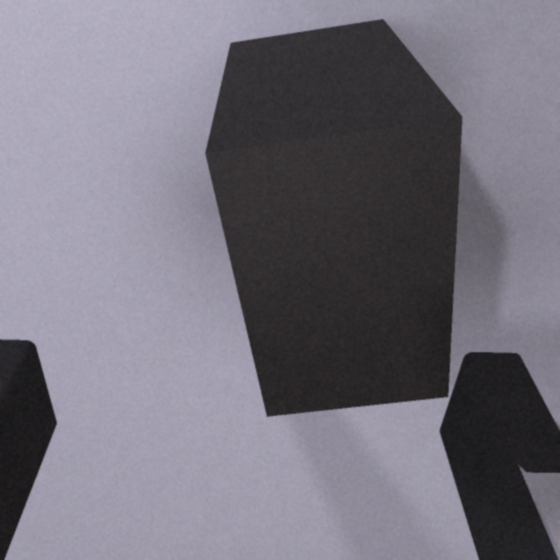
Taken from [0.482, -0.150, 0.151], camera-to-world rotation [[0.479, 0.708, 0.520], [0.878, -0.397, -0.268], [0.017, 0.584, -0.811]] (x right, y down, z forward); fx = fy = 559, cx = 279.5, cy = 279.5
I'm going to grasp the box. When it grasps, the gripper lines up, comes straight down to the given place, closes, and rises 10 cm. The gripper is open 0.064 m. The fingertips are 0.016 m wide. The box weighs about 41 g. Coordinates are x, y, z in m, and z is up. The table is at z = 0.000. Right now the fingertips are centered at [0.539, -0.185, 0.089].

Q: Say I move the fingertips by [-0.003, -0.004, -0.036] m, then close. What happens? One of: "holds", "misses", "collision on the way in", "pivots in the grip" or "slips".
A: collision on the way in
